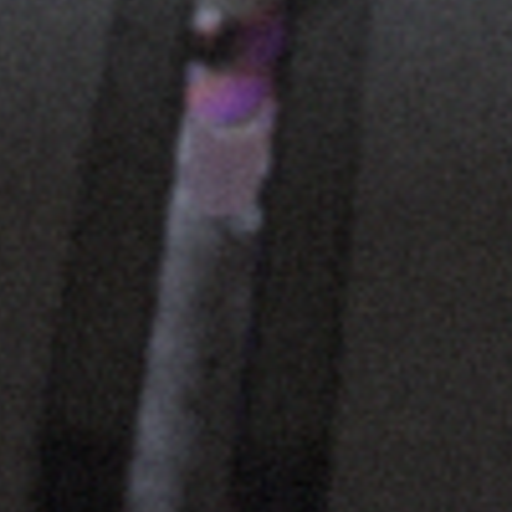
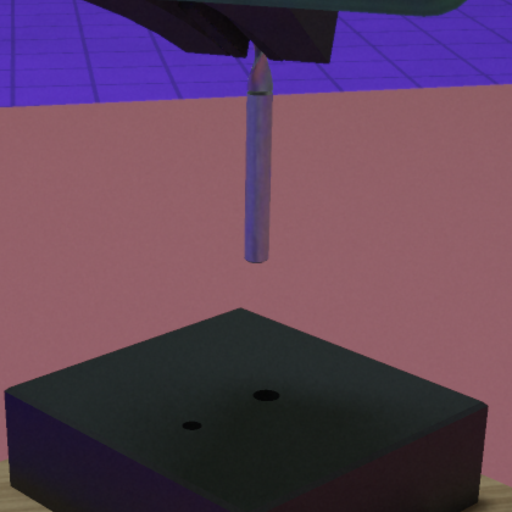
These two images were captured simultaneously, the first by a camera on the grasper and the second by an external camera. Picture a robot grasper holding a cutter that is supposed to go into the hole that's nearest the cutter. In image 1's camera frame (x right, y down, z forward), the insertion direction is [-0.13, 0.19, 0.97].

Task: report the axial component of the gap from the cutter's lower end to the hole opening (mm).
22.8

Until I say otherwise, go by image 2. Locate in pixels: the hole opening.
(266, 395)

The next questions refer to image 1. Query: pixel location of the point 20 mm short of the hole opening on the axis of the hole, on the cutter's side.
(250, 141)

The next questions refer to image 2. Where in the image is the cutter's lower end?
(256, 260)

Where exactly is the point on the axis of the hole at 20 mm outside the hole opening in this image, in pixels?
(269, 273)

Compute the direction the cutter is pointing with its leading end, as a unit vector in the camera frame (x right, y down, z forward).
[0.00, 0.89, 0.46]

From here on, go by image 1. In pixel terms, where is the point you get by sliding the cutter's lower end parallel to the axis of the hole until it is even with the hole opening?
(213, 240)

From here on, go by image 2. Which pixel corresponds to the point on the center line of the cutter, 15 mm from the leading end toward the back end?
(258, 158)

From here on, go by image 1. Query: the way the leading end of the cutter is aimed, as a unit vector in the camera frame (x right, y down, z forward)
[-0.13, 0.18, 0.98]

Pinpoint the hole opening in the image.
(239, 198)

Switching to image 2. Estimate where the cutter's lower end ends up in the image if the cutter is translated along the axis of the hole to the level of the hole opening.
(253, 401)

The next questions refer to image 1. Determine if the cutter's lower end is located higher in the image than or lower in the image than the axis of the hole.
lower

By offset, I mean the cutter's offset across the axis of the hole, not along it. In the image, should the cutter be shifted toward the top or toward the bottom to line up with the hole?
Toward the top

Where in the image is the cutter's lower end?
(221, 183)

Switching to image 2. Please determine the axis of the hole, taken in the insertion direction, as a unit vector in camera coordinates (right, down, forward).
[0.00, 0.89, 0.46]

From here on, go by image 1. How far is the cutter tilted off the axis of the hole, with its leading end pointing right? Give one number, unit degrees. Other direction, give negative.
0
